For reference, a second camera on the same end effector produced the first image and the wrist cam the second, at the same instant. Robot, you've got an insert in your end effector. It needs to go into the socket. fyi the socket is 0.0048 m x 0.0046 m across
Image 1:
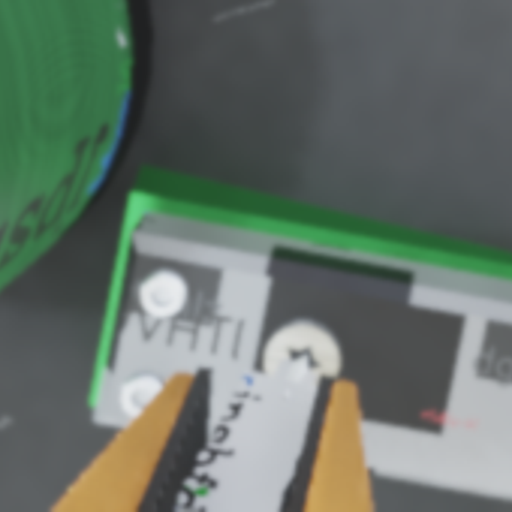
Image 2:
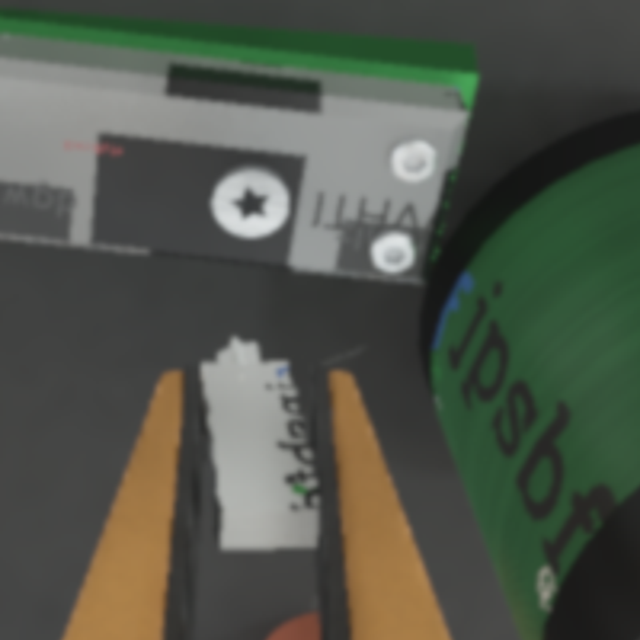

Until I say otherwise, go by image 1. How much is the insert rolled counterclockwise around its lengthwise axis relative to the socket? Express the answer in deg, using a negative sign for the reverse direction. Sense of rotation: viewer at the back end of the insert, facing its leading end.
3
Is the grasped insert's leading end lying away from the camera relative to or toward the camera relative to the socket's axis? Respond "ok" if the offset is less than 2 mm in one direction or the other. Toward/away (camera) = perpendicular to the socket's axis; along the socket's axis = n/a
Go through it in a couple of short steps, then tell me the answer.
Image 1: leading end at [296, 371], socket at [301, 362]
Image 2: leading end at [238, 352], socket at [250, 204]
Let g be the gap along the axis, d the offset away from image 1's camera, and s the offset to the right in image 1
s ≈ -0.2 mm
In image 1 it looks 1.0 mm out along the axis: 0.45 g + 0.89 d = 1.0
In image 2 it looks 15.1 mm out along the axis: 0.52 g - 0.84 d - 0.16 s = 15.1
Solving: g = 16.9 mm, d = -7.4 mm
Answer: Toward
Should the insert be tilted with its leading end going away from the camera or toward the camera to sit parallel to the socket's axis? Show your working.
If it were straight, the insert would be seen about 27° from end-on
It's seen about 34° from end-on
Its back end leans 34 - 27 = 7° away from the camera, so its leading end points toward the camera
Answer: Away
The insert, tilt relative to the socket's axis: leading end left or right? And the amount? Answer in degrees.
6° right
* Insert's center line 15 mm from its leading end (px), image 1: [254, 461]
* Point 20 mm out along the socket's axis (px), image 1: [275, 457]
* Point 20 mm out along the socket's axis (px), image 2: [249, 311]
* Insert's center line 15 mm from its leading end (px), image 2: [255, 447]
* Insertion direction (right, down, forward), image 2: [0.00, -0.45, 0.90]
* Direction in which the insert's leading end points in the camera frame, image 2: [-0.12, -0.37, 0.92]
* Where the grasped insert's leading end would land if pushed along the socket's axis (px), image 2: [240, 259]
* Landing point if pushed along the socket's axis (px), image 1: [316, 299]
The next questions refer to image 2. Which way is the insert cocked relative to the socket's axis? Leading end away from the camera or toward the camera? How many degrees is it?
5° away
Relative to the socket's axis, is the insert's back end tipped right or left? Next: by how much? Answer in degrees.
7° right
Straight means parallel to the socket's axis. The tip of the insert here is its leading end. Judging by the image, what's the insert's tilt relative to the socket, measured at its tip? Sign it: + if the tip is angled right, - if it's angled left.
-7°
